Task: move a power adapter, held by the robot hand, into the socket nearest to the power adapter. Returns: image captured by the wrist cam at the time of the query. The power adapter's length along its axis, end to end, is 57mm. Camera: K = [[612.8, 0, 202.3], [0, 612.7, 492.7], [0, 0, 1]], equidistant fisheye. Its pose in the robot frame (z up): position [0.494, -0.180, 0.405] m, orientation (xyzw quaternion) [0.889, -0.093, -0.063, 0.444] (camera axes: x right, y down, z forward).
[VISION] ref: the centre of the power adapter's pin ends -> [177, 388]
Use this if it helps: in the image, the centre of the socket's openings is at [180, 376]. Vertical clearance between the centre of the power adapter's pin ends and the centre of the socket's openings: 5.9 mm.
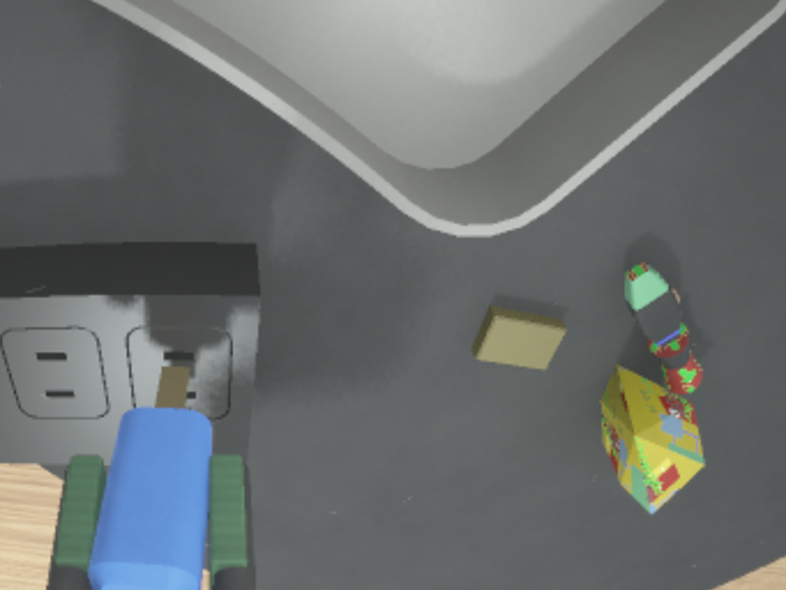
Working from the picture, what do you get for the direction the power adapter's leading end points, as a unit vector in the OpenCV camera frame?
[0.08, -0.80, 0.60]

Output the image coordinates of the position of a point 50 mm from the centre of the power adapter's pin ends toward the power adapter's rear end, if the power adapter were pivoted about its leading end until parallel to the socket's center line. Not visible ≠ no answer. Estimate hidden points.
[161, 579]

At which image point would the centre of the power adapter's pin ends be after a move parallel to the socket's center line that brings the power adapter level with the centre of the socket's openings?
[178, 371]

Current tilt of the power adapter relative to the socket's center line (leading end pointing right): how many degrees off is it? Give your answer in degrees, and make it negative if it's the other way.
3

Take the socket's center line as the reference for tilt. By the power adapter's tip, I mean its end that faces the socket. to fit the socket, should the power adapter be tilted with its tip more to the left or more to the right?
left

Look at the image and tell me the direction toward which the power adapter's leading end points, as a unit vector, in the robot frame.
[0.04, -0.01, -1.00]

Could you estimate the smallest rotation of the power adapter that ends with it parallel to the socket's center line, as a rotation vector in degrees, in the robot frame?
[1, 3, 0]

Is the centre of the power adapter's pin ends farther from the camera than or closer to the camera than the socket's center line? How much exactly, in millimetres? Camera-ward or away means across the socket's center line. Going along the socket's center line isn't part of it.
closer, 1.5 mm
